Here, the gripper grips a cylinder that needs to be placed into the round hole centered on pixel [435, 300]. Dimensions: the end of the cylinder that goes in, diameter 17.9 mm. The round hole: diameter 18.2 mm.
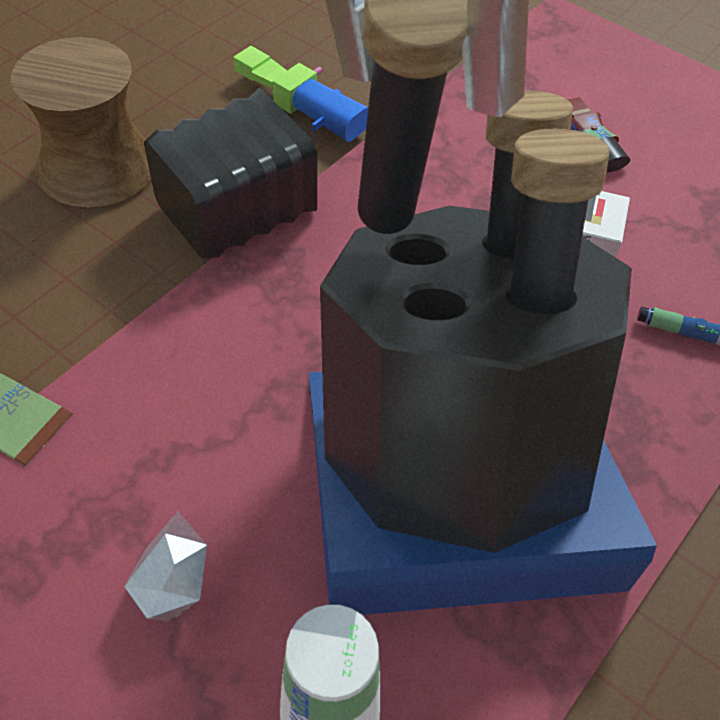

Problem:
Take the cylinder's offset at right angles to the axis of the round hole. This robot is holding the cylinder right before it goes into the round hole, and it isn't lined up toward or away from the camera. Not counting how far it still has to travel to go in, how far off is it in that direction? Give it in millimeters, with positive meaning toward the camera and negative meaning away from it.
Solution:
-30.4 mm
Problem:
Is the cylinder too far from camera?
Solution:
Yes
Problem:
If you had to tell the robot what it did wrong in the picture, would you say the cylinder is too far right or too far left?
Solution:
I'd say it's too far left.
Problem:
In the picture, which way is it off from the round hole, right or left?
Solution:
left
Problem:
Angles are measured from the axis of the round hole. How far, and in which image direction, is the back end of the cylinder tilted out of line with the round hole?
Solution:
5.2° to the right
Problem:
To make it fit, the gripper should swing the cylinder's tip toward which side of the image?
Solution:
Right
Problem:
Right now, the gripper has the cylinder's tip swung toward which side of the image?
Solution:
Left
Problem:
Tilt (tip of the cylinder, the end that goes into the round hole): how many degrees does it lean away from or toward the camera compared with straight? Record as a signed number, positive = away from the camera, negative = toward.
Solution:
34.1°
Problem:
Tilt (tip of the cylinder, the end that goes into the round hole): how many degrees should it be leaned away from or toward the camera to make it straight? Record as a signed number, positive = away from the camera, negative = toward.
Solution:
-34.1°
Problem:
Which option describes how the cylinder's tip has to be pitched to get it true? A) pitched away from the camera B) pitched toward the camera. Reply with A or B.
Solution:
B
